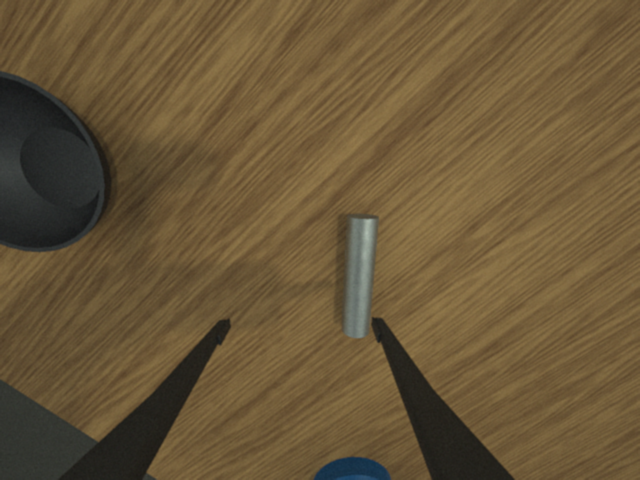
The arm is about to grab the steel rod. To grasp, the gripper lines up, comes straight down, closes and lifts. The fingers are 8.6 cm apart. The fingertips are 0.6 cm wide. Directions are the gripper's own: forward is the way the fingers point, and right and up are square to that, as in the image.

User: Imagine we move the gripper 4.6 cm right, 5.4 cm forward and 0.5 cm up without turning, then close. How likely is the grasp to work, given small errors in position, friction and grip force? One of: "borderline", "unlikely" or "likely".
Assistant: likely

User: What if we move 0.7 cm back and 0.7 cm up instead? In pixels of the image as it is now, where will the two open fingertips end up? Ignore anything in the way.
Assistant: (225, 319) and (374, 317)

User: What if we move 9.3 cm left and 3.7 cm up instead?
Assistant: (59, 268) and (211, 266)
